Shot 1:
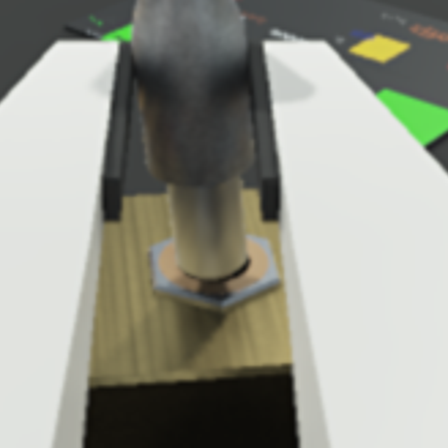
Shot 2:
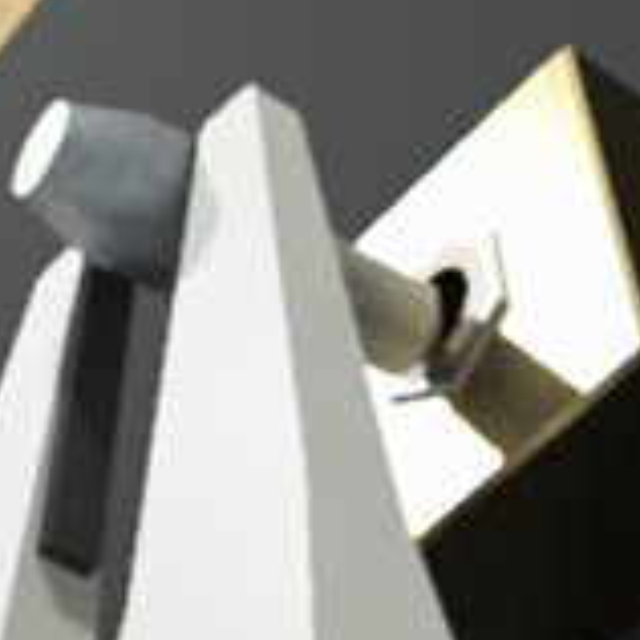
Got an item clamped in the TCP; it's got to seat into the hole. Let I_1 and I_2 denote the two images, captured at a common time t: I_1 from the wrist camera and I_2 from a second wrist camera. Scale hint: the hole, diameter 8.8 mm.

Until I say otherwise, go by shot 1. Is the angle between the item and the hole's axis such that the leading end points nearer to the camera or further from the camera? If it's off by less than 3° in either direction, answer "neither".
neither
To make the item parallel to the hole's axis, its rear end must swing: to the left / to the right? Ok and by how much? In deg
6° right
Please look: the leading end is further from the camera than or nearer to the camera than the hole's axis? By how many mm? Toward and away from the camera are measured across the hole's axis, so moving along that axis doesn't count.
3.4 mm nearer
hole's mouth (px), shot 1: (213, 261)
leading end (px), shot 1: (212, 265)
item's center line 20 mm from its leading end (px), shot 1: (196, 110)
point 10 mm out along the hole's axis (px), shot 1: (214, 187)
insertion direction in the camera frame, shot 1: [0.00, 0.92, 0.39]
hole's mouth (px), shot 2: (435, 311)
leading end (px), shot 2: (420, 335)
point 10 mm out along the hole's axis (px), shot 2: (346, 257)
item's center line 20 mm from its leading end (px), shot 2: (219, 236)
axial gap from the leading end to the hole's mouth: 1.7 mm
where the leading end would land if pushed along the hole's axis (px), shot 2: (435, 344)
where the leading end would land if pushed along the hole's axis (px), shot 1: (212, 277)
